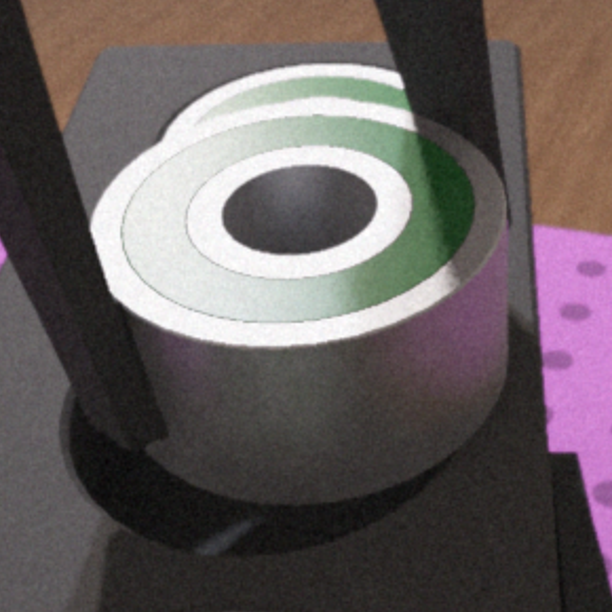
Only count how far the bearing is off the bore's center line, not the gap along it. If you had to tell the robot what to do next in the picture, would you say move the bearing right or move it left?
I'd say move it left.
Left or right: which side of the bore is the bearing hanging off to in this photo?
right
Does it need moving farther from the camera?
No.
